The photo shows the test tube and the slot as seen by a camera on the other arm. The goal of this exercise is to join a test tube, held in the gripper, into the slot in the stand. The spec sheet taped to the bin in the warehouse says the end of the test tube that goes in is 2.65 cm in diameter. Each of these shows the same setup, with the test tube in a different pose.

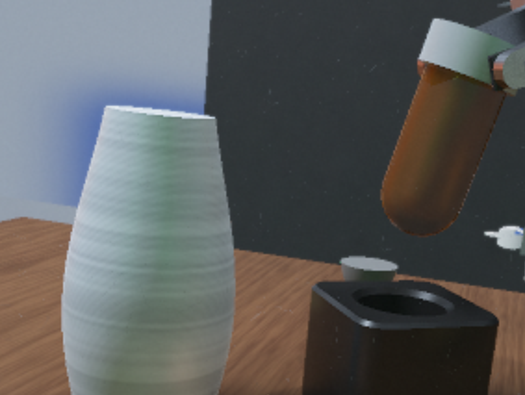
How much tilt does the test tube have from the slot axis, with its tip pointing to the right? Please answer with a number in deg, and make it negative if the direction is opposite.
-13
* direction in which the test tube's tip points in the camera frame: [-0.35, 0.92, 0.20]
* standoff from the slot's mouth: 21.7 mm

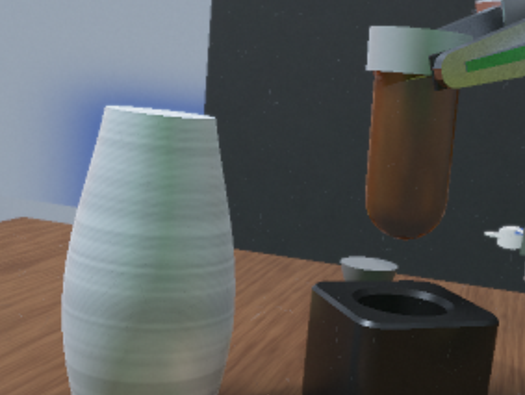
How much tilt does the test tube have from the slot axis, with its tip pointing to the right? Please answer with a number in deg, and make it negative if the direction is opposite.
2
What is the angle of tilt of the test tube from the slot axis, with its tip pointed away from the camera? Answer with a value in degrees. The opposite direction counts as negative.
1
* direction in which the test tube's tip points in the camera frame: [-0.09, 0.97, 0.23]
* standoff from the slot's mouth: 19.5 mm

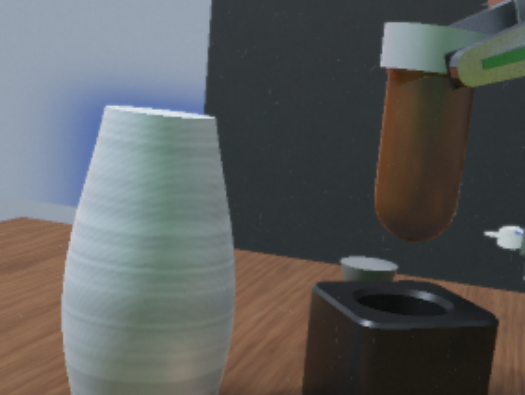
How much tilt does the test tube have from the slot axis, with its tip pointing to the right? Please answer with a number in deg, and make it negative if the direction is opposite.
0
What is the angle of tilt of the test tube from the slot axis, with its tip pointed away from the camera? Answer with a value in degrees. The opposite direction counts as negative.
0
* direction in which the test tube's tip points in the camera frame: [-0.12, 0.97, 0.21]
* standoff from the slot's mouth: 20.1 mm
